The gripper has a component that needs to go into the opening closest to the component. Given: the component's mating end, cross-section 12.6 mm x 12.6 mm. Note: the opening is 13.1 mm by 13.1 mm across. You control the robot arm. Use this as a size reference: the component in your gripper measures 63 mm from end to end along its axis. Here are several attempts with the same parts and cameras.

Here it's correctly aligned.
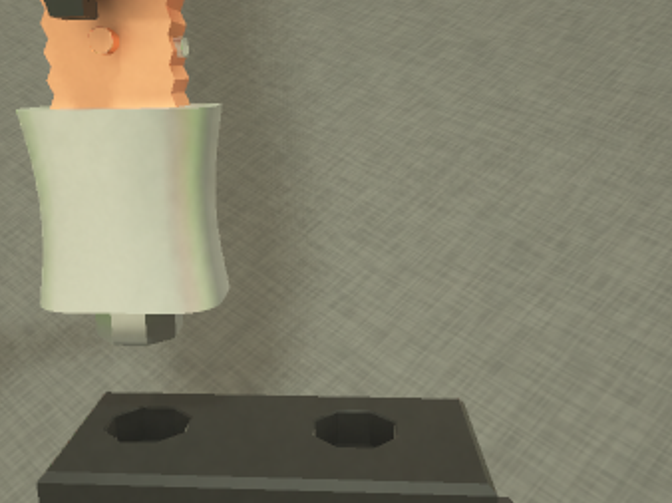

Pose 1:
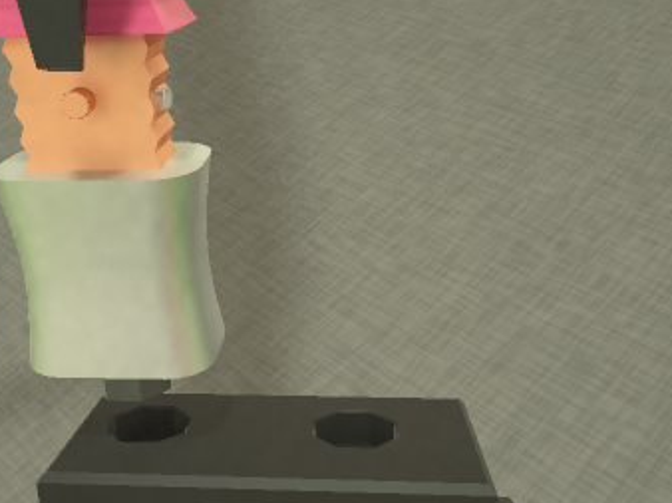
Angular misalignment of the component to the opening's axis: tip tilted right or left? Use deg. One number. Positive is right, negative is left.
3
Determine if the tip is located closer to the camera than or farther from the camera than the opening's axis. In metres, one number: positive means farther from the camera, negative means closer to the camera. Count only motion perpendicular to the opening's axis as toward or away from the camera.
-0.0048
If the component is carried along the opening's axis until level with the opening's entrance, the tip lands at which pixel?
[140, 437]
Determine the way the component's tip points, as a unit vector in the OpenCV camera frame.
[0.03, 0.89, 0.46]

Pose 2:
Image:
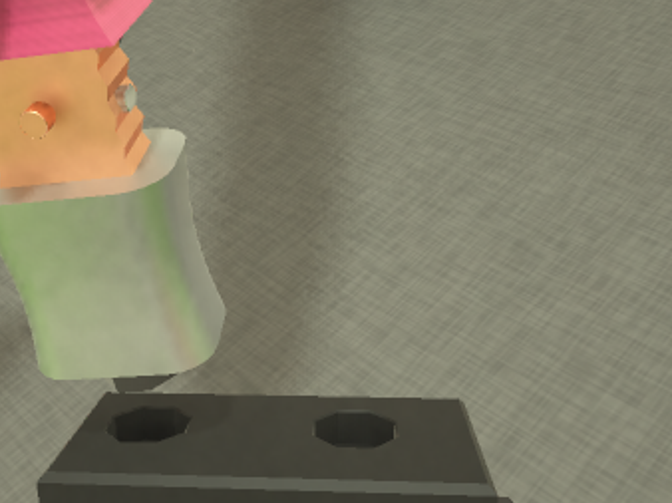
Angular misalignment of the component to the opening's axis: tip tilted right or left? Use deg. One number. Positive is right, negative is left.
11
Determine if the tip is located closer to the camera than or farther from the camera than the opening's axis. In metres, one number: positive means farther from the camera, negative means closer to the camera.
-0.0026
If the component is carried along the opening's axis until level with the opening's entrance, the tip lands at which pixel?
[149, 430]
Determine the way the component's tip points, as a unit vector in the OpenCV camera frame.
[0.14, 0.79, 0.59]

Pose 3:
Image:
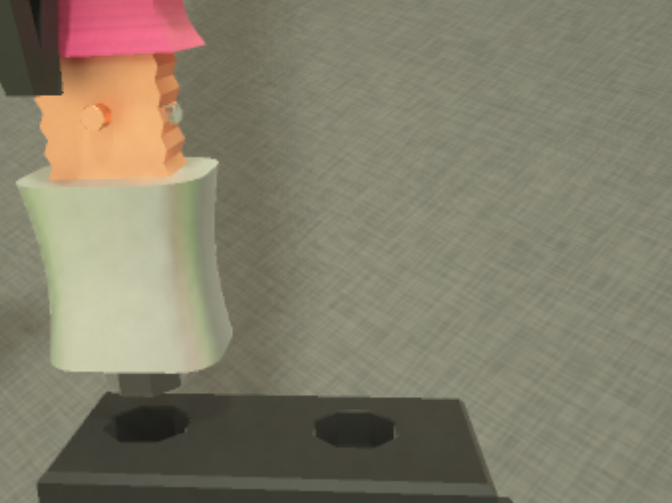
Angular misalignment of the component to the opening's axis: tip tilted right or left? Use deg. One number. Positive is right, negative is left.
3
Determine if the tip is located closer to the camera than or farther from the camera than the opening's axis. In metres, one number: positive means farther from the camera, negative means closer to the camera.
0.0019
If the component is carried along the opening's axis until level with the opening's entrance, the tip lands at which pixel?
[151, 417]
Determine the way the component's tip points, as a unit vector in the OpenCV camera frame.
[0.05, 0.92, 0.40]

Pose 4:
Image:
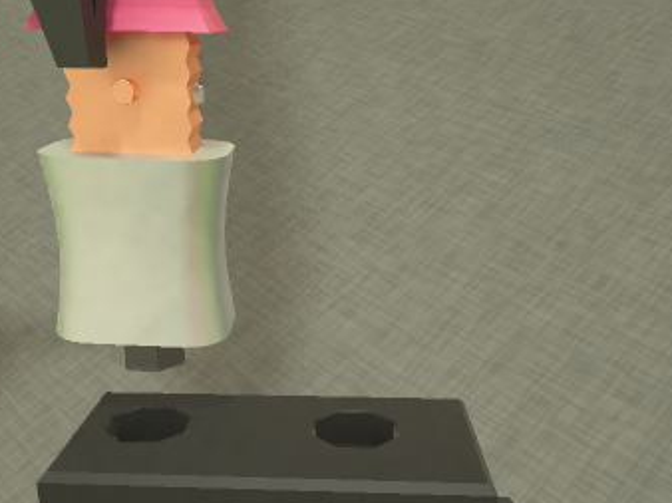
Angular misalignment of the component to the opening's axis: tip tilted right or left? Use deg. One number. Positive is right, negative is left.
-1
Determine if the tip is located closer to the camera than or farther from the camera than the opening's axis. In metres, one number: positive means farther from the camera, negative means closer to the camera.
0.0050
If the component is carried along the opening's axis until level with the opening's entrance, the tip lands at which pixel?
[155, 409]
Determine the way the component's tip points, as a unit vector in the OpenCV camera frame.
[-0.02, 0.92, 0.39]
